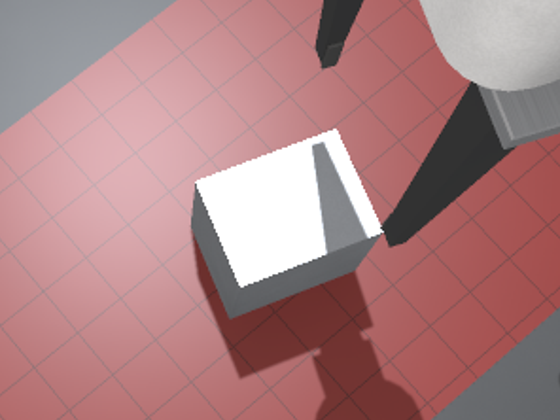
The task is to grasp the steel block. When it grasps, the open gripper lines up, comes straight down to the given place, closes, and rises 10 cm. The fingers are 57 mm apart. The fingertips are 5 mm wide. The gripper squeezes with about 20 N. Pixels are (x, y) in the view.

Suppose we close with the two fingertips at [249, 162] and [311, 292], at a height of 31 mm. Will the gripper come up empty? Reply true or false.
false
